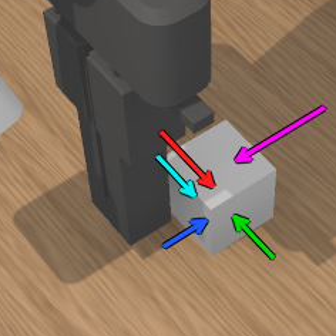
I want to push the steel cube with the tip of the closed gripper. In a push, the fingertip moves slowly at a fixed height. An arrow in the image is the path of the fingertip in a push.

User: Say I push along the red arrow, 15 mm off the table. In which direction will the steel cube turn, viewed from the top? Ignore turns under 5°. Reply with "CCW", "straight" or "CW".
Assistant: straight
